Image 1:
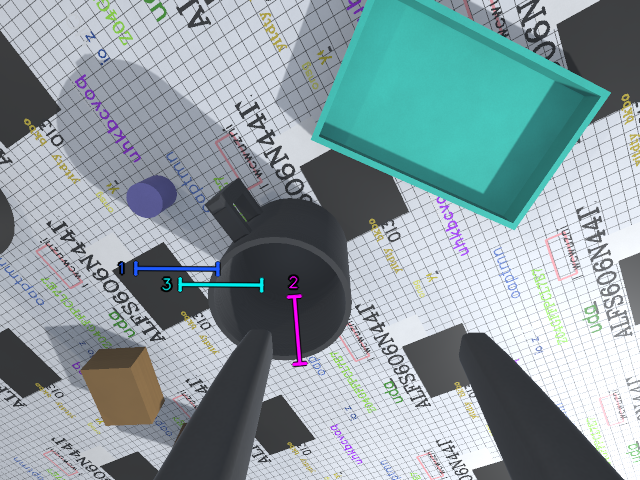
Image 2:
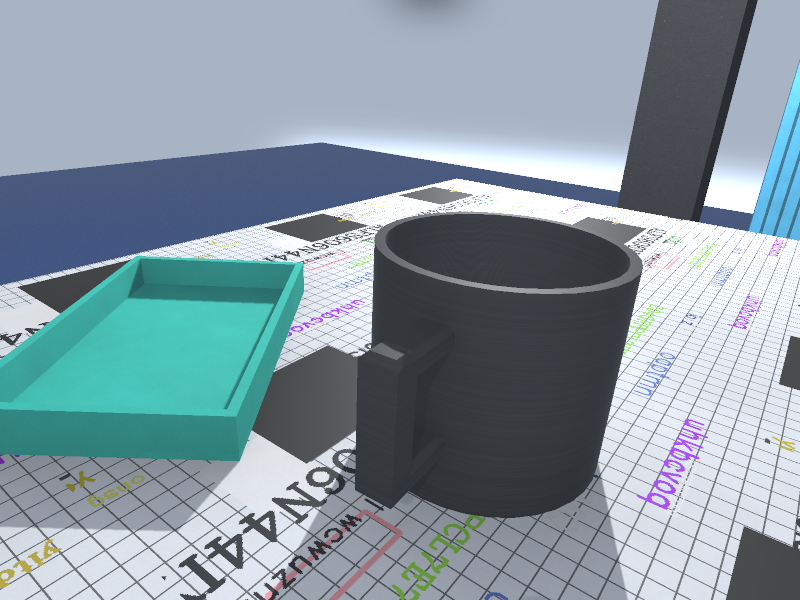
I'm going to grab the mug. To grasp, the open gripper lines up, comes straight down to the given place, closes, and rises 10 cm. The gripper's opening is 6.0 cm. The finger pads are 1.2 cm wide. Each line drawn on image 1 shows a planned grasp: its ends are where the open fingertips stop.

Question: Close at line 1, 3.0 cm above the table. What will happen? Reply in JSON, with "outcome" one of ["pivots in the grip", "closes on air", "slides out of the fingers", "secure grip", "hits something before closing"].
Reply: {"outcome": "hits something before closing"}
